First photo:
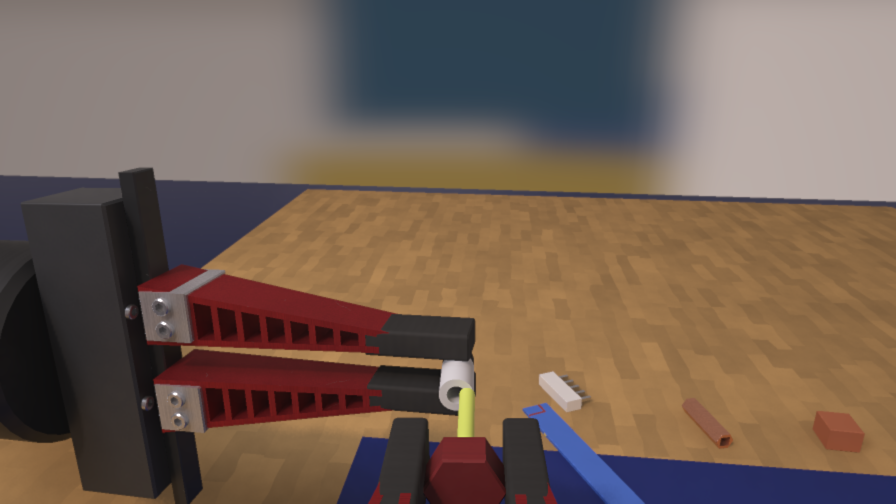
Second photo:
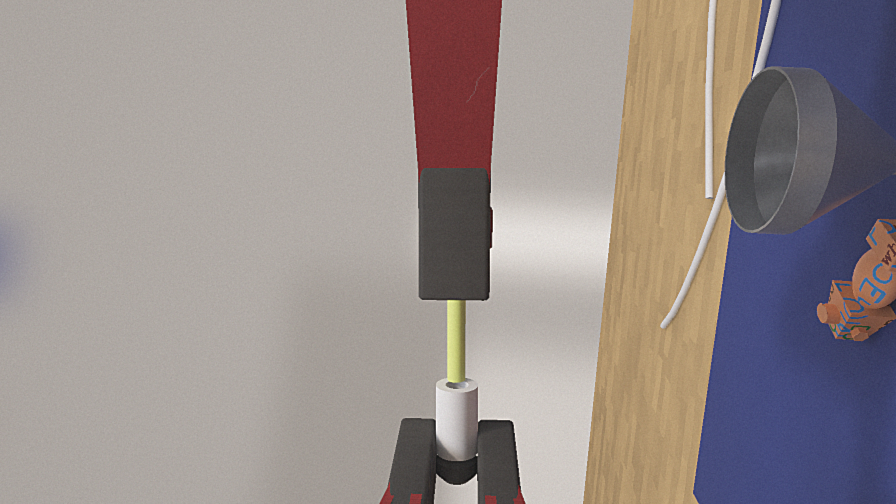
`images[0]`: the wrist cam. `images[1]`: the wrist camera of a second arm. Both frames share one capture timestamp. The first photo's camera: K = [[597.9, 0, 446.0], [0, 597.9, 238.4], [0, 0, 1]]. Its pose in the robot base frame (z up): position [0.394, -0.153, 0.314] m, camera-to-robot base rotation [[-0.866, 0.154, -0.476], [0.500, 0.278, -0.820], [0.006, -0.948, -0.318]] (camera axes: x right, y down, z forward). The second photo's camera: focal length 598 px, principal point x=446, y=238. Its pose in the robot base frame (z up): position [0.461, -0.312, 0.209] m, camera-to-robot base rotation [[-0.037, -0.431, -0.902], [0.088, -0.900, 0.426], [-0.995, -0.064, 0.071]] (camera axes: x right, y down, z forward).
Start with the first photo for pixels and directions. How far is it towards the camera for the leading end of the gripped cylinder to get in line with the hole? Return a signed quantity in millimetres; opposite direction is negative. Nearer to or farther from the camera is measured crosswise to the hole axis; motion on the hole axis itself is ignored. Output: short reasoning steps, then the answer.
The first photo: tip at x=467, y=394, hole at x=456, y=395
The second photo: tip at x=456, y=379, hole at x=456, y=384
Let g be the gap along the axis, d the offset away from the first photo's camera, and s the offset to the right in the first photo
s ≈ 3.2 mm
In the first photo it looks -0.3 mm out along the axis: 0.5 g + 0.87 d - 0.02 s = -0.3
In the second photo it looks 1.3 mm out along the axis: 0.93 g - 0.03 d + 0.36 s = 1.3
Solving: g = 0.1 mm, d = -0.4 mm
Answer: -0.4
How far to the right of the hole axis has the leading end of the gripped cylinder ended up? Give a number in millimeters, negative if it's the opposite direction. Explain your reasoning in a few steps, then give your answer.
Tip at x=467, y=394, hole at x=456, y=395
Gap along the axis ≈ 0.2 mm
Pushed straight in, it lands at x=467, y=394
Its miss has a component of 10.8 px to the right
Scale that way ≈ 3.42 px/mm
Offset = 10.8 / 3.42 = 3.2 mm
Answer: 3.2
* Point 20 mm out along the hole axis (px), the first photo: x=453, y=434
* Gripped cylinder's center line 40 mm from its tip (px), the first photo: x=464, y=485
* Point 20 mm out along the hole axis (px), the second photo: x=457, y=303
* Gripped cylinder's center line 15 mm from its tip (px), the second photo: x=456, y=320
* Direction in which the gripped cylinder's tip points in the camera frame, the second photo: [0.00, 0.99, 0.13]
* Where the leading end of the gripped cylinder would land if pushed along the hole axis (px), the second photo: x=456, y=379
